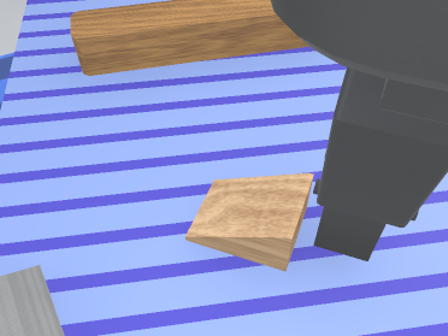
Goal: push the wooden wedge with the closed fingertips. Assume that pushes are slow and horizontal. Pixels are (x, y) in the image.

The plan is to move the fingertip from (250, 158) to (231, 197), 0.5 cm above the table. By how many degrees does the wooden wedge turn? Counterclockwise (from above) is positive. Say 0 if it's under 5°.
17
